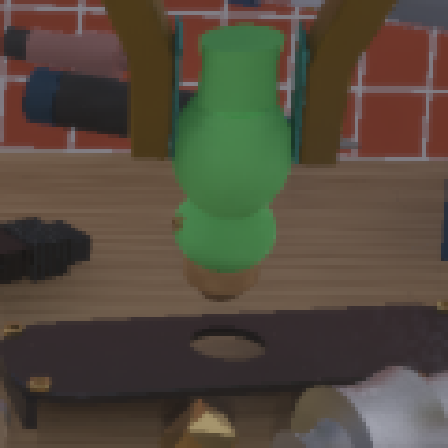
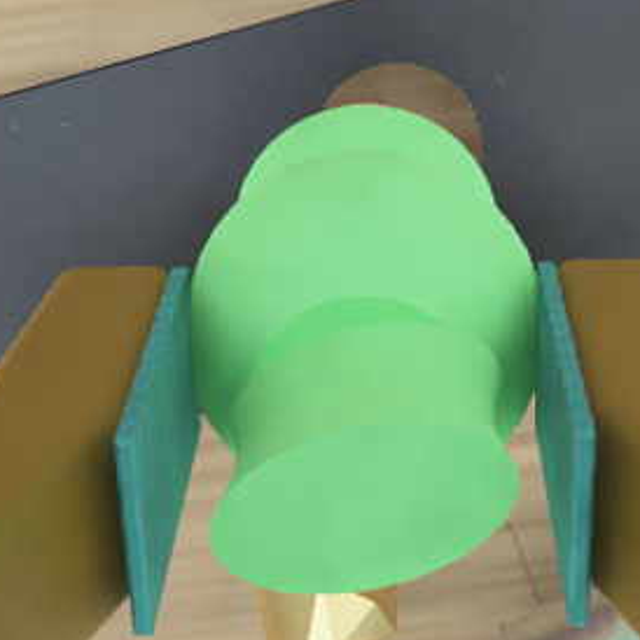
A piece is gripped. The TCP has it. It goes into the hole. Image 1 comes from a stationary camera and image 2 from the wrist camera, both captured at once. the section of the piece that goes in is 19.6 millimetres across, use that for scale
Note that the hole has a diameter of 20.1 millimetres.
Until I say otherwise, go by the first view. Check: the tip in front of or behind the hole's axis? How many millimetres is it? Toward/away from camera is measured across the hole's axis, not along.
in front, 3 mm
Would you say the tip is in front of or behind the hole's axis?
in front
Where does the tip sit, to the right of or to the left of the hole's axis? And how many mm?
left, 4 mm
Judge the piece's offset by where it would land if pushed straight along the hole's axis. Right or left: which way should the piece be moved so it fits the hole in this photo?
right
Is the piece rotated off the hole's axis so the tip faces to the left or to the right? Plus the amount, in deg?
left, 1 deg
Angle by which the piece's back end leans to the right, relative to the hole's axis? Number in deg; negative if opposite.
1
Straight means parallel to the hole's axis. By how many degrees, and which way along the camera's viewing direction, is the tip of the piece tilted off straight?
14° away from the camera
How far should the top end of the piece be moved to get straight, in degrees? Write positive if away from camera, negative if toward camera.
+14°
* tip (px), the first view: [219, 290]
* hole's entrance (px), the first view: [228, 343]
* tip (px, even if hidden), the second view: [367, 177]
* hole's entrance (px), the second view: [398, 149]
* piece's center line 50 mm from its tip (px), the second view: [365, 369]
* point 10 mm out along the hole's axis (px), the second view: [400, 153]
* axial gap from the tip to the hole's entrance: 15 mm
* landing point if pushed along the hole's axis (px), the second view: [367, 169]
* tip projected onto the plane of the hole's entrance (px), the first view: [214, 346]
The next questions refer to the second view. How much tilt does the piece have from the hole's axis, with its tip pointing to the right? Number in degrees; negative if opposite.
0
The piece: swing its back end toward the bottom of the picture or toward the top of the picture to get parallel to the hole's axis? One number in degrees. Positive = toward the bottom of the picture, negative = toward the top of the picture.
-14
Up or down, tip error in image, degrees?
Up 14°
